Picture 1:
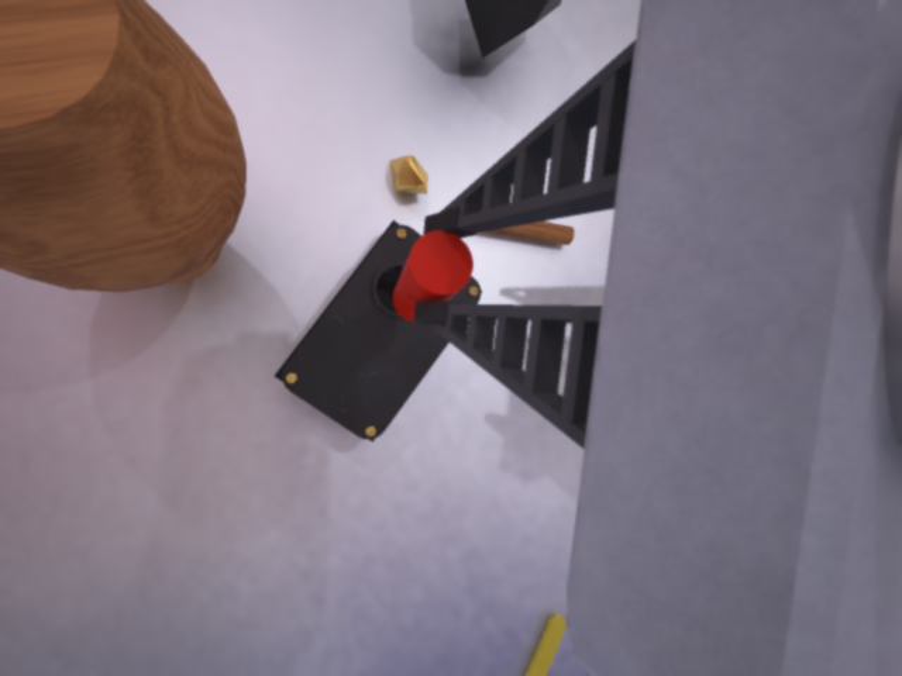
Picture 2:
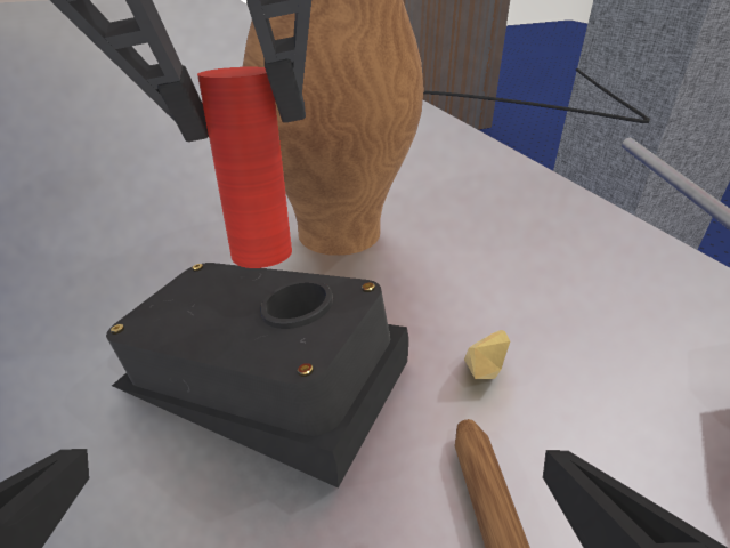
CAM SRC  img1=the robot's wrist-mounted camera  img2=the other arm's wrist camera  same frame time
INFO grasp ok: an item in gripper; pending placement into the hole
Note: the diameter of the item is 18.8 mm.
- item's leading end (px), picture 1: (416, 299)
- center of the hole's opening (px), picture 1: (400, 289)
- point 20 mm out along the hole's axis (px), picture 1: (404, 285)
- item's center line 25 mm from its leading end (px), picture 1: (426, 284)
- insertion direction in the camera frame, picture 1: [-0.21, -0.06, 0.98]
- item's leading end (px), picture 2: (261, 253)
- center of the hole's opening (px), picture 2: (295, 299)
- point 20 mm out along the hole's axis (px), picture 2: (280, 249)
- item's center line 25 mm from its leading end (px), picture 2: (250, 176)
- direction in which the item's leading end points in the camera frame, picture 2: [0.03, 0.86, 0.50]
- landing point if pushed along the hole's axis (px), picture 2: (280, 310)
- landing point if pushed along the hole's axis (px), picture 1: (409, 301)
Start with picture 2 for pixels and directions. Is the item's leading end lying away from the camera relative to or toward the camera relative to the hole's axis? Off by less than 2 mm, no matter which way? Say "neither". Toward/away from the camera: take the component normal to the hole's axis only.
toward
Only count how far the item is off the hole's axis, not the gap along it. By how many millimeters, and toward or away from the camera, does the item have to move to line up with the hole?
3.7 mm away from the camera.
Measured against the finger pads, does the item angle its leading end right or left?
left
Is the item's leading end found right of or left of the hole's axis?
left
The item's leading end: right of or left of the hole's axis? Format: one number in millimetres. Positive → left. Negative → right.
6.0
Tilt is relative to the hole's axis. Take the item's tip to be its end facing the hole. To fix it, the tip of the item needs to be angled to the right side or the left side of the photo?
It needs to be angled to the right side.
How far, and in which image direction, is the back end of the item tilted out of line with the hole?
8° to the right
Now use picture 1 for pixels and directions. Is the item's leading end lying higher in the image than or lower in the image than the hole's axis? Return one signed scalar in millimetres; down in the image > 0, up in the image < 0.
5.6
